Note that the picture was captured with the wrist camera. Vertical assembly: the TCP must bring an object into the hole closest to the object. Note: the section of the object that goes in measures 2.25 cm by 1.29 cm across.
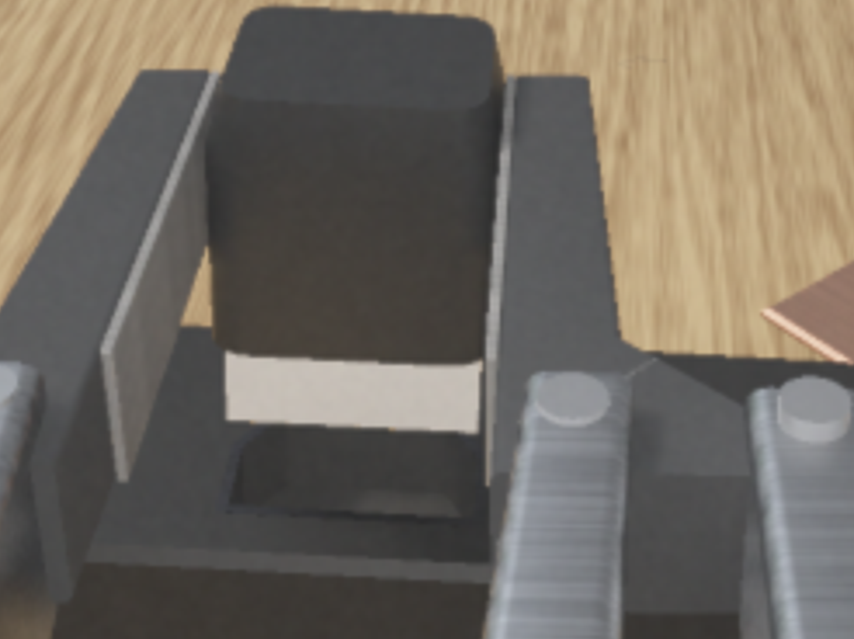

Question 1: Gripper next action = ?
It's lined up and straight, so push it straight in.
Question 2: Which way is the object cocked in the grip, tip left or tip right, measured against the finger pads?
Left
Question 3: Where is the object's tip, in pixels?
(360,382)
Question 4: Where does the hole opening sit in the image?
(358,463)
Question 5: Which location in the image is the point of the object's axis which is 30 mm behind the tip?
(361,104)
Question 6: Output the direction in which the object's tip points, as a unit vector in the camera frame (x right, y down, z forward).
[-0.06, 0.89, 0.45]
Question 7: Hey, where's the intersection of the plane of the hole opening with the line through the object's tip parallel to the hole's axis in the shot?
(359,463)
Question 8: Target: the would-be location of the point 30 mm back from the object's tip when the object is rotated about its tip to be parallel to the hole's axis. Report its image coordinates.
(364,104)
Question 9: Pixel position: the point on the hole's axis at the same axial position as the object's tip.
(360,382)
